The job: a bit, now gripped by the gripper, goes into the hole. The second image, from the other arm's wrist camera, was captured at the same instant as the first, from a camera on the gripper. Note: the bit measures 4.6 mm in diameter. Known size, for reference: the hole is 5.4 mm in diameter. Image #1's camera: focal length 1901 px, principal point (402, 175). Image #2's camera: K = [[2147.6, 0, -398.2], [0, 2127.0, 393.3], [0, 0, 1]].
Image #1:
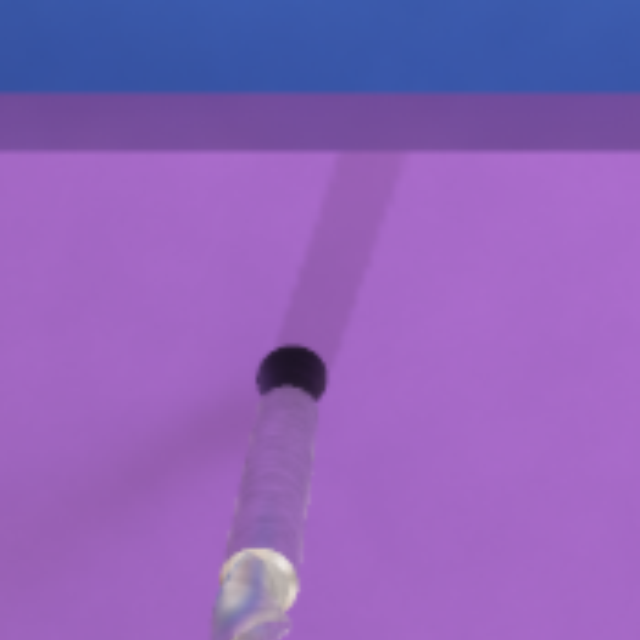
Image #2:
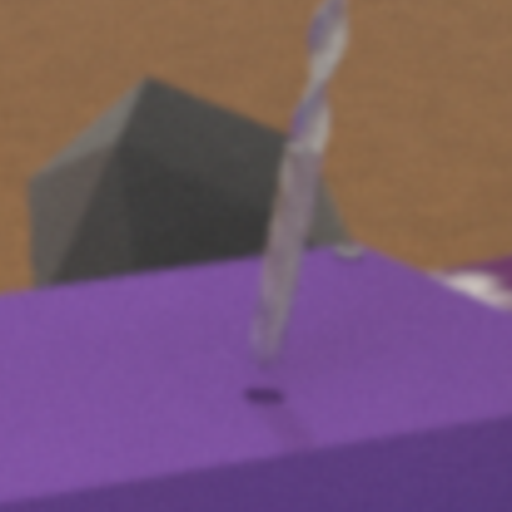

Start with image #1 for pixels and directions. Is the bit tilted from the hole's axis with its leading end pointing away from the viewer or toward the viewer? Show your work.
If it were straight, the bit would be seen about 23° from end-on
It's seen about 20° from end-on
Its rear end leans 23 - 20 = 3° toward the viewer, so its leading end points away from the viewer
=> Away
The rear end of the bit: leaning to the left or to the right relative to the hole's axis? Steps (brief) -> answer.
Leading end at (287, 413)
30 mm back along its center line: (257, 588)
If it were straight, that would be at (300, 611)
The difference has a component of 41.4 px to the left
At about 17.16 px/mm, that's 41.4 / 17.16 = 2.4 mm
Its rear end leans asin(2.4 / 30) = 5° that way, so its leading end points to the right
=> Left
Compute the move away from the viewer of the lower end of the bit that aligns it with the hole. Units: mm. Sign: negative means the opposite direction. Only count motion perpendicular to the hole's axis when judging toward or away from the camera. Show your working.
Image #1: leading end at (287, 413), hole at (292, 378)
Image #2: leading end at (264, 362), hole at (263, 395)
Let g be the gap along the axis, d the offset away from image #1's camera, and s the offset to the right in image #1
s ≈ -0.5 mm
In image #1 it looks 2.6 mm out along the axis: 0.37 g + 0.93 d = 2.6
In image #2 it looks 4.4 mm out along the axis: 0.93 g + 0.28 d - 0.23 s = 4.4
Solving: g = 4.3 mm, d = 1.1 mm
=> -1.1
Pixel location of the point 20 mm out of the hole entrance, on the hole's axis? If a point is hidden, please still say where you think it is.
(300, 490)
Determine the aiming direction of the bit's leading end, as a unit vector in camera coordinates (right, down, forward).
[0.00, -0.22, 0.98]
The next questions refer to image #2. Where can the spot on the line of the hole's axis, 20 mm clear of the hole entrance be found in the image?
(275, 252)
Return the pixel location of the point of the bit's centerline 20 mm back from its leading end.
(291, 219)
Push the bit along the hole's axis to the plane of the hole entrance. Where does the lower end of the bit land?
(261, 392)
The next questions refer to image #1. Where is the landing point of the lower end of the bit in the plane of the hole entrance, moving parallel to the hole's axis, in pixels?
(286, 392)
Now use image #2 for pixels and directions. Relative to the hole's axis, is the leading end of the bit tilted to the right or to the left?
Left
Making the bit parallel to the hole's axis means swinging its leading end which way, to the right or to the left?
Right
